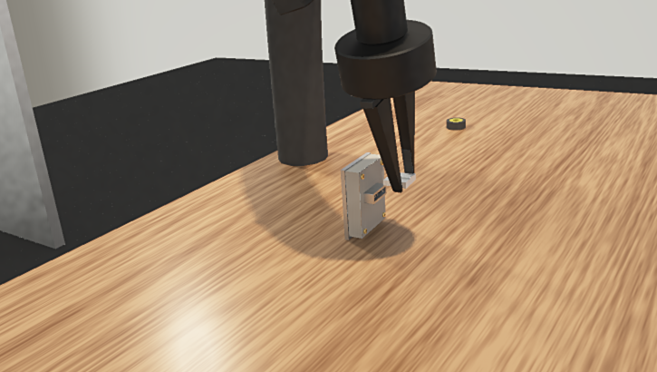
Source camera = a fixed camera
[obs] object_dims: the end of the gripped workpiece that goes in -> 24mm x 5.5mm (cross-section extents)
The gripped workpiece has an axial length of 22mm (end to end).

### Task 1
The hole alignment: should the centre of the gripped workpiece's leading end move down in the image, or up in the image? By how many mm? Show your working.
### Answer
Leading end at (388, 178), hole at (380, 194)
Gap along the axis ≈ 9.4 mm
Pushed straight in, it lands at (379, 177)
Its miss has a component of 16.6 px up in the image
Scale that way ≈ 1.06 px/mm
Offset = 16.6 / 1.06 = 15.7 mm
Answer: down, 15.7 mm
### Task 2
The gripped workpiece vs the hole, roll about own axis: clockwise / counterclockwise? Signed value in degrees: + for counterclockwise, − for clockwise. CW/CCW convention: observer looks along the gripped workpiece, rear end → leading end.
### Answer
-1
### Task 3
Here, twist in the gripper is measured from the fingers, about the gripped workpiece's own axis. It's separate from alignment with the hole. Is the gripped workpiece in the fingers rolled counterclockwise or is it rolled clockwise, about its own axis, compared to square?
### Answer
clockwise
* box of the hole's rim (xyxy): [374, 186, 385, 201]
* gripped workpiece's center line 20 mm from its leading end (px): (408, 180)
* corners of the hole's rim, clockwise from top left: (374, 195), (385, 186), (385, 192), (374, 201)
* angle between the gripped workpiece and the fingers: 91°
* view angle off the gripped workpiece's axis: 69°
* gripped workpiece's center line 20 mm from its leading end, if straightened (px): (407, 181)
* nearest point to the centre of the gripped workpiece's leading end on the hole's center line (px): (389, 195)
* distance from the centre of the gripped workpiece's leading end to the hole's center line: 17.4 mm
